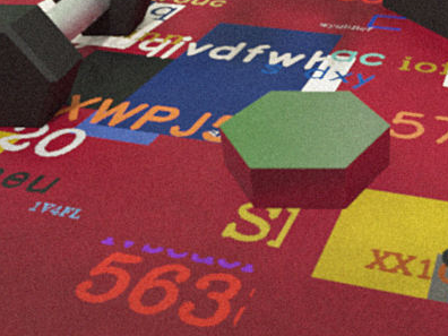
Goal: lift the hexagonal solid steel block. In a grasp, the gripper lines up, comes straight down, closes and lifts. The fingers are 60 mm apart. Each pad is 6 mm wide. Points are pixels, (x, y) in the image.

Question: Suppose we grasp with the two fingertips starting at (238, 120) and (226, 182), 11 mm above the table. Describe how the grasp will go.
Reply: It slips out as the fingers close.
